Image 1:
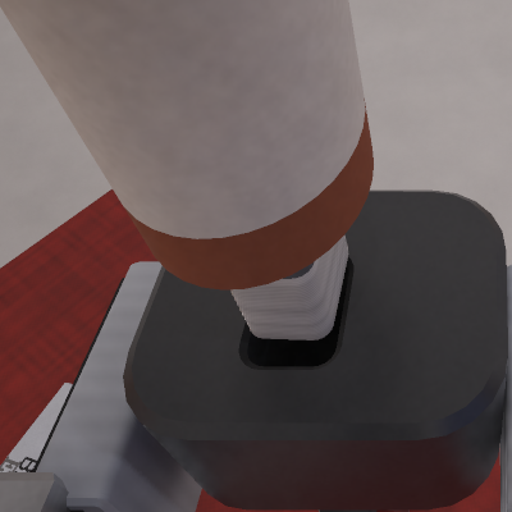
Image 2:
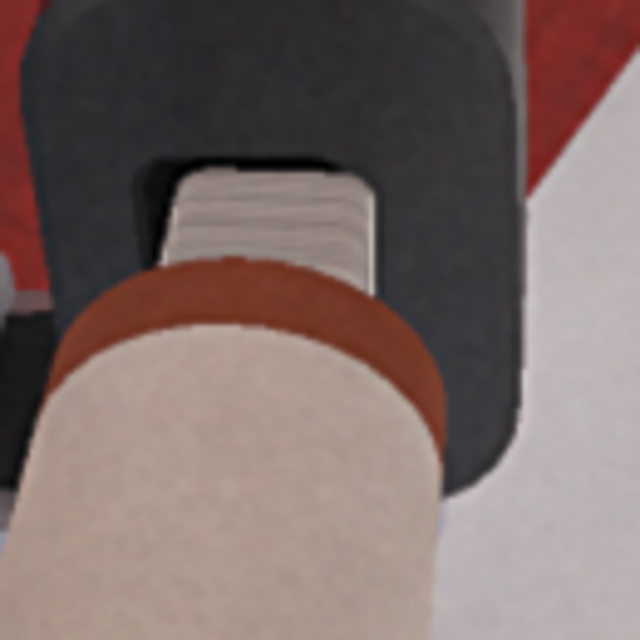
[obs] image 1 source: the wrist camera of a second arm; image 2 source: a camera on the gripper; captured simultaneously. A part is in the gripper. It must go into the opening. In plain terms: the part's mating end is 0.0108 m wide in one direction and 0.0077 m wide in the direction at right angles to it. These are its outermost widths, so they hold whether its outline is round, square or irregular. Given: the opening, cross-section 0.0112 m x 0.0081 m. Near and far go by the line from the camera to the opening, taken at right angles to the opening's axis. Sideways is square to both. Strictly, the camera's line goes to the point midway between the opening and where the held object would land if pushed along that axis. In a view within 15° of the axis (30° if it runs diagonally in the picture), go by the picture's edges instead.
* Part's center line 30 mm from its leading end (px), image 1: (217, 47)
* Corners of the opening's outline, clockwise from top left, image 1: (269, 255), (350, 256), (332, 363), (240, 363)
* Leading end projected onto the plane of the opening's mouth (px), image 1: (302, 290)
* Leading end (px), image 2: (278, 231)
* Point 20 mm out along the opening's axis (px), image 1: (248, 170)
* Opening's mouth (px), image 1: (299, 306)
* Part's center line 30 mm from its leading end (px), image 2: (222, 563)
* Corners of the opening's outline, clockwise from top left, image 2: (137, 164), (344, 163), (353, 293), (154, 294)

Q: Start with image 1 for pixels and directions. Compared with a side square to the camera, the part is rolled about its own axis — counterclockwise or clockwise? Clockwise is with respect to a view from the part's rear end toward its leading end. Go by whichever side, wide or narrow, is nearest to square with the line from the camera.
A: Clockwise
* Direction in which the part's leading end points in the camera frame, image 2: [0.01, -0.69, 0.73]
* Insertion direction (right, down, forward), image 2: [0.01, -0.69, 0.73]
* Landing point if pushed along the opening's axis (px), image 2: (278, 230)

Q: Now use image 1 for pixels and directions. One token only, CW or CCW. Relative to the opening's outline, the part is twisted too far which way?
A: CW

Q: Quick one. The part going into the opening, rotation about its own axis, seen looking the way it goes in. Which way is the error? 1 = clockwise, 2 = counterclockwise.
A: 1
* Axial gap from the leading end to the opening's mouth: 0.2 mm
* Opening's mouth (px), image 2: (247, 230)

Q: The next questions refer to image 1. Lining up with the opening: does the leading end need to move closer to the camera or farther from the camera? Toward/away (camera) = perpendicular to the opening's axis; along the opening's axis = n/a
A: Closer

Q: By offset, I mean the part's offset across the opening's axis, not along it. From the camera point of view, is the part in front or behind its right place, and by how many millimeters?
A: Behind, 1.5 mm
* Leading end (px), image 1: (302, 289)
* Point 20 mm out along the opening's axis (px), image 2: (208, 438)

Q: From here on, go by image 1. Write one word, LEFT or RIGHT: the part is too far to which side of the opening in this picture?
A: RIGHT

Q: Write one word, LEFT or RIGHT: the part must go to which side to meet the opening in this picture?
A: LEFT
